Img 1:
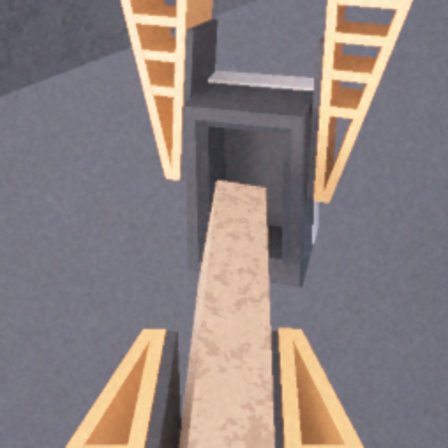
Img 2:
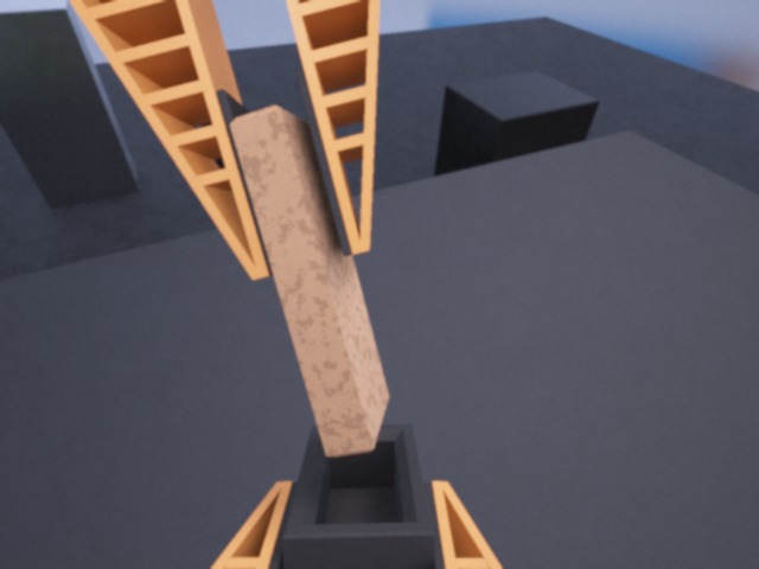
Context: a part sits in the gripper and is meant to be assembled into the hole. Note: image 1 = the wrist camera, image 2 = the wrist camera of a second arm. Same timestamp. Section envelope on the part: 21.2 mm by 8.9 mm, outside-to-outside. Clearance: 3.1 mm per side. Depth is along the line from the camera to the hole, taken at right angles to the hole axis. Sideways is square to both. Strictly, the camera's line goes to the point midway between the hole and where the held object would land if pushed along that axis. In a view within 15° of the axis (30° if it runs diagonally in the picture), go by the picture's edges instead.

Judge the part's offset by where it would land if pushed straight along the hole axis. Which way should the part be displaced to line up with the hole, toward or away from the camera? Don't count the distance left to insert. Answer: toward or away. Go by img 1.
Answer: toward
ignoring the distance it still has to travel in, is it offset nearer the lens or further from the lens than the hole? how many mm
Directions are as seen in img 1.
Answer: further from the lens, 2.9 mm
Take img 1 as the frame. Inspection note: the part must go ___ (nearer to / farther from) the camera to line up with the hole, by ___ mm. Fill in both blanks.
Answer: Nearer to, 2.9 mm
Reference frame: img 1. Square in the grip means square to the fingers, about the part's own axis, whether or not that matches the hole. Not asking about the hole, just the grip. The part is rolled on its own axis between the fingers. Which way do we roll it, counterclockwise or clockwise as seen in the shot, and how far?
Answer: Counterclockwise, 10°
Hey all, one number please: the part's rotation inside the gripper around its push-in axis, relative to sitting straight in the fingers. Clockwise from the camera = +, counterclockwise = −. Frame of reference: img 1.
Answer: 10°
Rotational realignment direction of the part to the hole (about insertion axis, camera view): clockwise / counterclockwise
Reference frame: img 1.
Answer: counterclockwise
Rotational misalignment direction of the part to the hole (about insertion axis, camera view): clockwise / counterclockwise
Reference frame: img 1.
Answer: clockwise
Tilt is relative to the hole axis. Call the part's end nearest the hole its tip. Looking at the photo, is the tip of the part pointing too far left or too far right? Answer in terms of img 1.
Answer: It's pointing too far left.
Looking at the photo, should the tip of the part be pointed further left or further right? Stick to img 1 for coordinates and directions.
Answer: It should be pointed further right.
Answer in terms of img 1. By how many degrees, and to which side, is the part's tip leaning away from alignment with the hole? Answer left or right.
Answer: 13 degrees, left
